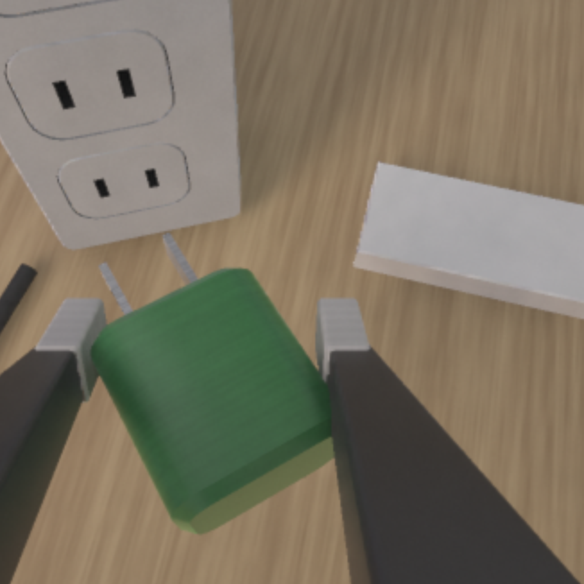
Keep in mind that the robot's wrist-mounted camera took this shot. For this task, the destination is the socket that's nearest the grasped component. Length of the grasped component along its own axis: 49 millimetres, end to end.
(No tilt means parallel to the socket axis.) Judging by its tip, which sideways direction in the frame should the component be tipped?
Right
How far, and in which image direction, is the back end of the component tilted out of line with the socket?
16° to the right
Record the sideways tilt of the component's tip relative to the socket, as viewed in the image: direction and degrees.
Left, 16°
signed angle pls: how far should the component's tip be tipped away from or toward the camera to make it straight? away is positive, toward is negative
-6°
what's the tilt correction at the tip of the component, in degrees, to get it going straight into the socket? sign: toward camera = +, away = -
+6°
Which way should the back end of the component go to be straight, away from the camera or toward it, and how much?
Away from the camera, 6 degrees.
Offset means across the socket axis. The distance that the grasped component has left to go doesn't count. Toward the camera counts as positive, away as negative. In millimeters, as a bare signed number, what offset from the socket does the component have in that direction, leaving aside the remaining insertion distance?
-3
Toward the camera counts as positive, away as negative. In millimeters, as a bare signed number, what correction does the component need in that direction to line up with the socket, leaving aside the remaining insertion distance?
3
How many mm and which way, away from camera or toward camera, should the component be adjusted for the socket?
3 mm toward the camera.
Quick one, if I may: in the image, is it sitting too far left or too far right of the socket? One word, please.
right
